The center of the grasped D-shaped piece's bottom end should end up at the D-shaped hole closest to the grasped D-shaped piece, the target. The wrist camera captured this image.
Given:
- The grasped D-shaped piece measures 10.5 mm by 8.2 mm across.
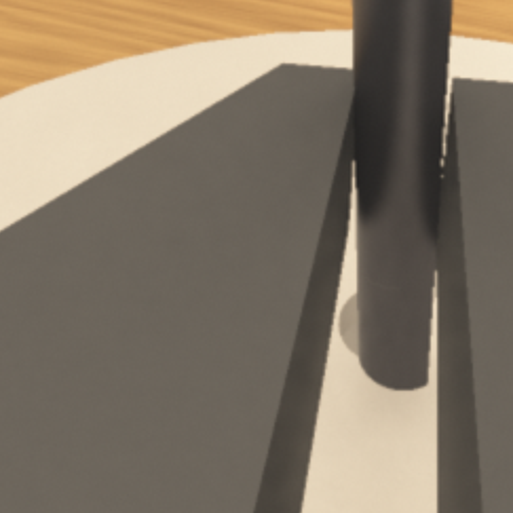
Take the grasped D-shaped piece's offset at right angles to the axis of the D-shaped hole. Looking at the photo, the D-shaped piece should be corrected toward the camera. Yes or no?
No

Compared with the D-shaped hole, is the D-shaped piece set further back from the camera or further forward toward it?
Further forward

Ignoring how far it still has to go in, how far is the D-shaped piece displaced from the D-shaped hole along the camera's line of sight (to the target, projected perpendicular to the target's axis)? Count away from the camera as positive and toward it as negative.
-7 mm

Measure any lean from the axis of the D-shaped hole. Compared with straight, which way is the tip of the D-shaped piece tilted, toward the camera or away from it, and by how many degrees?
Toward the camera, 2°

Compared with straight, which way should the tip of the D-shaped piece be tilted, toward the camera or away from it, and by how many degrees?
Away from the camera, 2°

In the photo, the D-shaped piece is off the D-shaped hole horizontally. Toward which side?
The right side

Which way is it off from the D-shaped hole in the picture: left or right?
Right

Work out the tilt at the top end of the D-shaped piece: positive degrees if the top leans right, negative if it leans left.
-2°

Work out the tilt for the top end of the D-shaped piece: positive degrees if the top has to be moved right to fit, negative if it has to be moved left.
+2°

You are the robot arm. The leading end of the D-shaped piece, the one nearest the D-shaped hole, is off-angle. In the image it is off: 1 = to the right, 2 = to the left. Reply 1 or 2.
1
